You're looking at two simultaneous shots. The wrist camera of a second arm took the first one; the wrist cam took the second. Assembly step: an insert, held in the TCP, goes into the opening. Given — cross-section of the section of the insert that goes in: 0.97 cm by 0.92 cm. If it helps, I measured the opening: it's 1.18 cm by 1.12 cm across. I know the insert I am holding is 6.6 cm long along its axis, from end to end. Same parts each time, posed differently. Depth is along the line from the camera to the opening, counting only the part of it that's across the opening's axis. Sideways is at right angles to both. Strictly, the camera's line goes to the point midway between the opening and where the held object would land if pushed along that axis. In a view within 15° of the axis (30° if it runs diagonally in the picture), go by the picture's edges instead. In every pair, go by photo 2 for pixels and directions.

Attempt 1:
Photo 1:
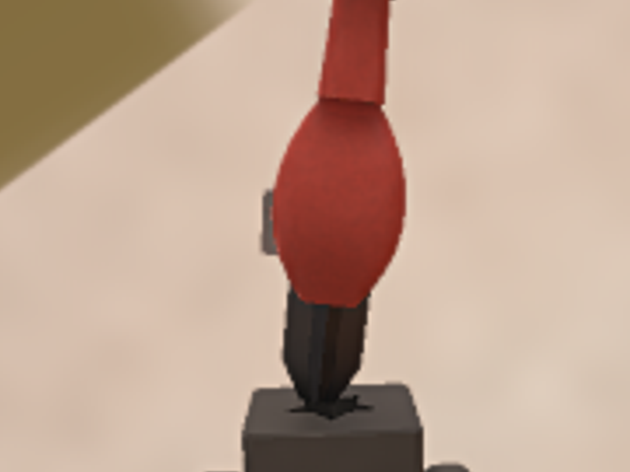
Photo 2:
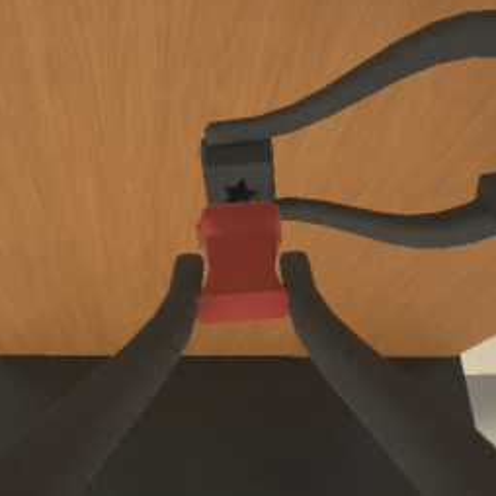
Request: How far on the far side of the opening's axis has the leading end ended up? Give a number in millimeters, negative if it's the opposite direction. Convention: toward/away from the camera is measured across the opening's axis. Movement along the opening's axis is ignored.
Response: 2
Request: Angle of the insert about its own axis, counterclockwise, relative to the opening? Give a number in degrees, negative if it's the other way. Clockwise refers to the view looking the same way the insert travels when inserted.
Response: -1
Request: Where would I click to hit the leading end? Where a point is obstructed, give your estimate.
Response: (240, 200)
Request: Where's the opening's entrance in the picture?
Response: (239, 194)
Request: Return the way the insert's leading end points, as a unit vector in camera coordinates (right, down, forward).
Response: [-0.02, -0.48, 0.88]
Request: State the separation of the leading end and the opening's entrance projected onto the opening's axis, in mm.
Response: 1 mm

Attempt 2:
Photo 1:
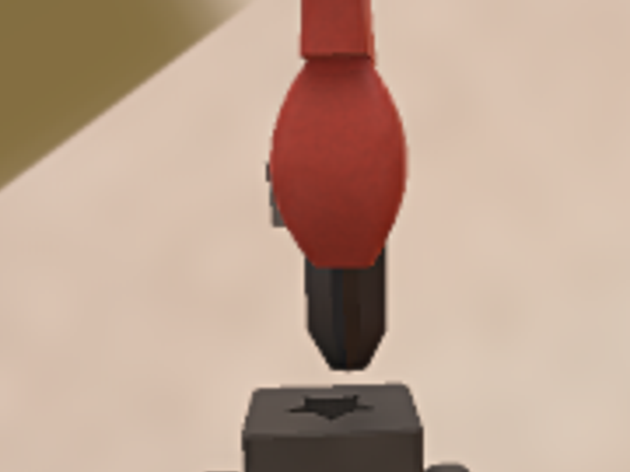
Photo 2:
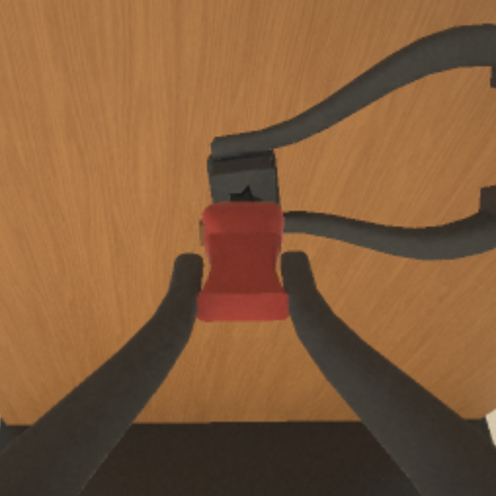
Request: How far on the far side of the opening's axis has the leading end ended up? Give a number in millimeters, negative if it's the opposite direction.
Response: -2
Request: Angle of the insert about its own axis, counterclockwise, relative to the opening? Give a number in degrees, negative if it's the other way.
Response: -6
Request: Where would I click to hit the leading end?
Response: (243, 200)
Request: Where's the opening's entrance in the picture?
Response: (245, 201)
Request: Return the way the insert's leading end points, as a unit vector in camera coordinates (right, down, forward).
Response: [-0.01, -0.48, 0.88]
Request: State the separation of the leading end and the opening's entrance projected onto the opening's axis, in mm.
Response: 5 mm

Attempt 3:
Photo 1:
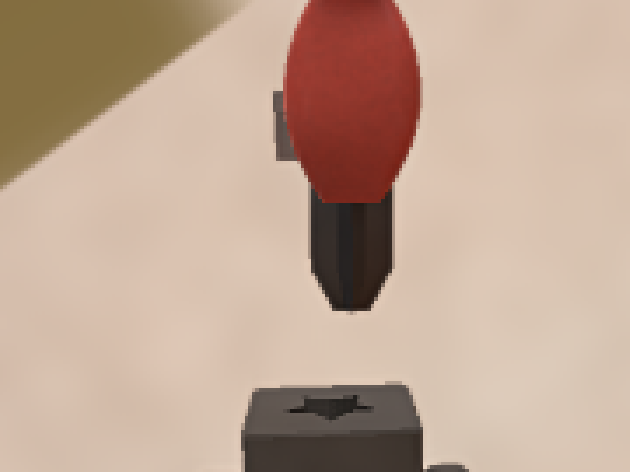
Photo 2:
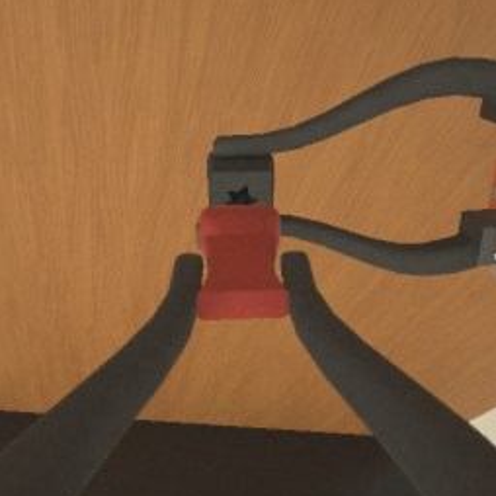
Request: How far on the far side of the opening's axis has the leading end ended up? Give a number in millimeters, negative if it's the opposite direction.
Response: -3
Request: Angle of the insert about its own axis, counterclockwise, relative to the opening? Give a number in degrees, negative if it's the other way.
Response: 0
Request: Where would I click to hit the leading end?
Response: (238, 204)
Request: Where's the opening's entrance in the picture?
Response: (241, 200)
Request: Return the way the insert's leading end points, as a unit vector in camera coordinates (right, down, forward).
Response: [-0.03, -0.45, 0.89]
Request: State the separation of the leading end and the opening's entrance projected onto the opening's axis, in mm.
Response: 12 mm

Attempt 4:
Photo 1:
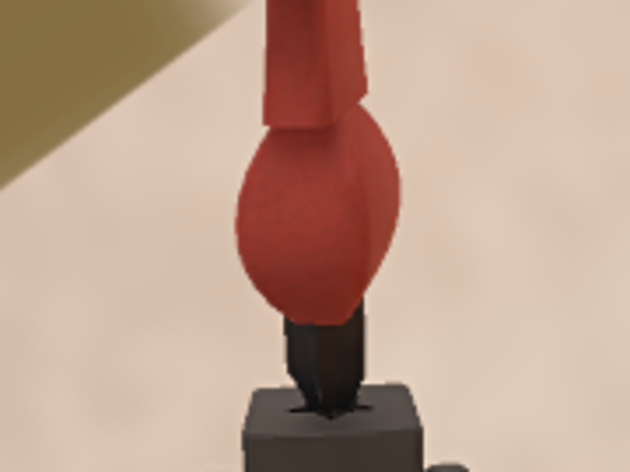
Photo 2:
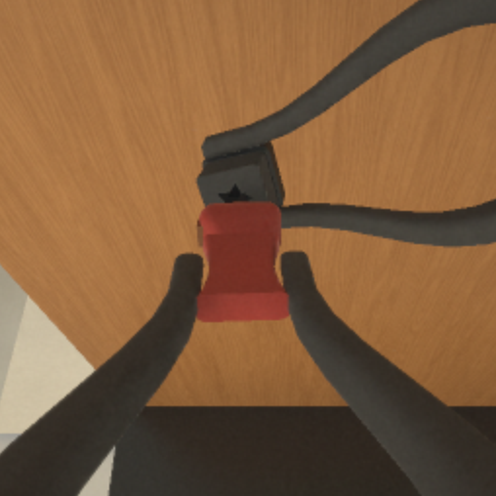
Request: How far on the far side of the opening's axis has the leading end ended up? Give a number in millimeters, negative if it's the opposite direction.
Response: -1
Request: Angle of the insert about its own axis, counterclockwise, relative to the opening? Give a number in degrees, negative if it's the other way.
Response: -14
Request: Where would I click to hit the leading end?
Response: (240, 200)
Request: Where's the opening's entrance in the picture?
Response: (235, 200)
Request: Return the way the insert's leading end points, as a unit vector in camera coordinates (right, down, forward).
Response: [-0.02, -0.48, 0.88]
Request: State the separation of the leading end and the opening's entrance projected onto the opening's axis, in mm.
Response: 1 mm

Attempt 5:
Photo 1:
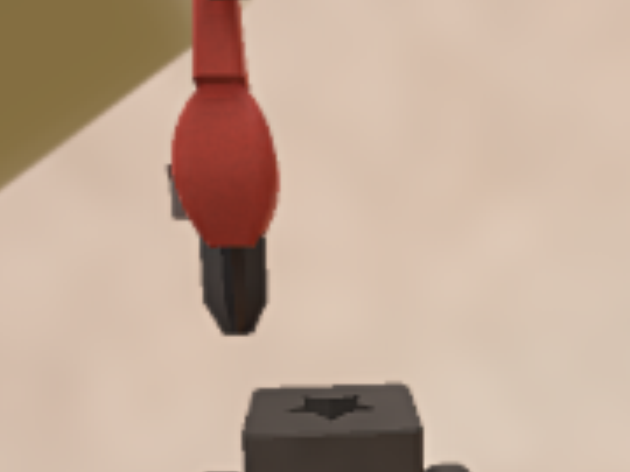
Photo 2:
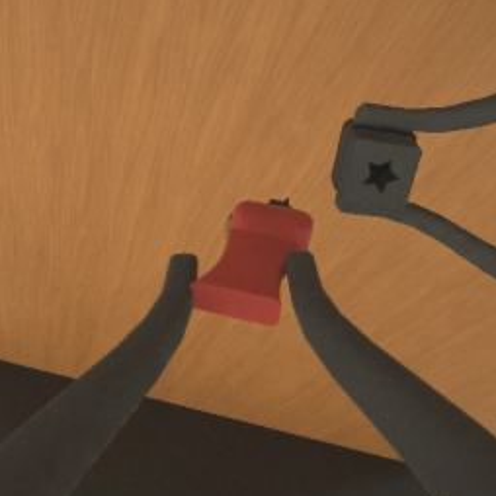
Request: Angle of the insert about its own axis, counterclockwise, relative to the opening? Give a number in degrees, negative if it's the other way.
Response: 1
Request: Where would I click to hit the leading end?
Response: (284, 205)
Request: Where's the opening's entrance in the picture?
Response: (380, 175)
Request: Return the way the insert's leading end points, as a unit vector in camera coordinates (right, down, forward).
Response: [0.22, -0.45, 0.87]
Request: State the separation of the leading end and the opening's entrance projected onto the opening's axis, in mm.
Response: 4 mm
